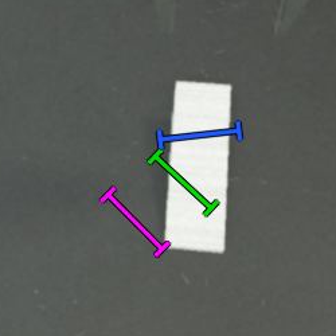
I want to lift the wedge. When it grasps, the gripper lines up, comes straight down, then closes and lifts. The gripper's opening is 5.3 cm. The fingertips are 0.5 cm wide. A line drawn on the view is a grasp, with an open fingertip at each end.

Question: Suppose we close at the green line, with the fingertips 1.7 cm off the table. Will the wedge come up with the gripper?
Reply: No
